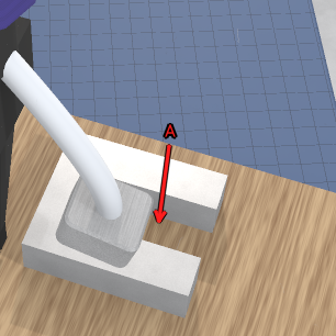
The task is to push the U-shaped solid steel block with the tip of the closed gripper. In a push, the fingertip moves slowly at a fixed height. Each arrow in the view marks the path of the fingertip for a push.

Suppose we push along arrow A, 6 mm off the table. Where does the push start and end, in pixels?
From (169, 146) to (158, 220)

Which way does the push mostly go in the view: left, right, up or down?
down

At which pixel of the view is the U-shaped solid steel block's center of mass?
(117, 217)

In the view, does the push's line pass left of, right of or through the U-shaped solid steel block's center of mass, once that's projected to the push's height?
Right of it

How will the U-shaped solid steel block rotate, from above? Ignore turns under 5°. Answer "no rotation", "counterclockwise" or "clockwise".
clockwise
